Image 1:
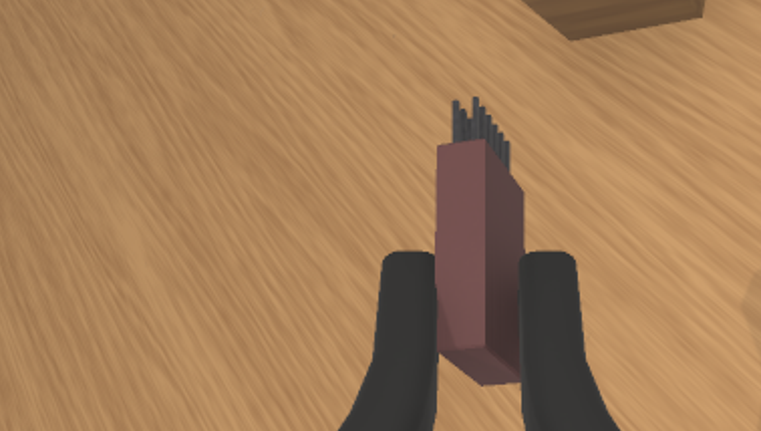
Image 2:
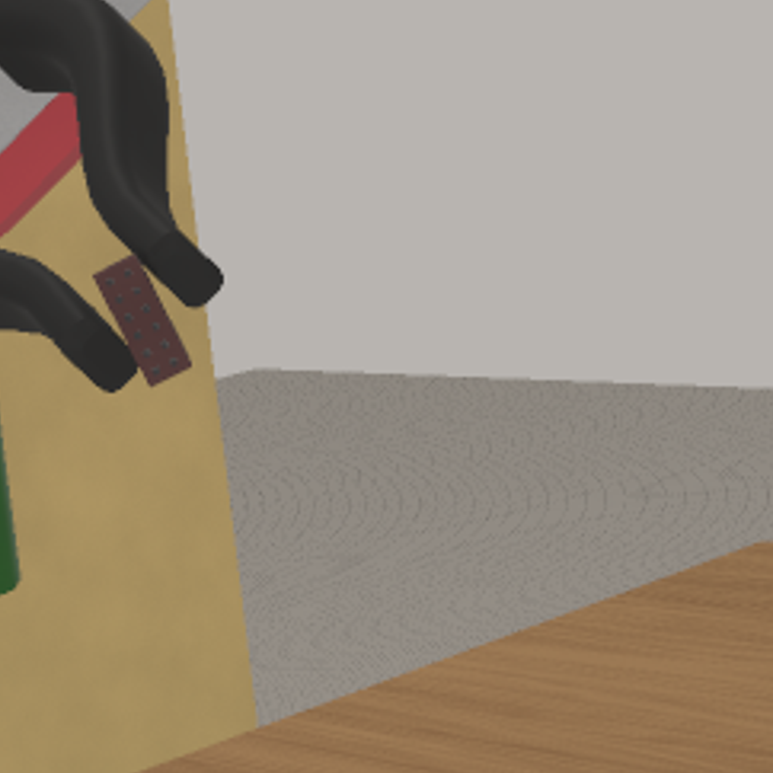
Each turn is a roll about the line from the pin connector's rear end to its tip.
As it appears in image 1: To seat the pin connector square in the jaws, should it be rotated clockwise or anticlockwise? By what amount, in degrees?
18° clockwise
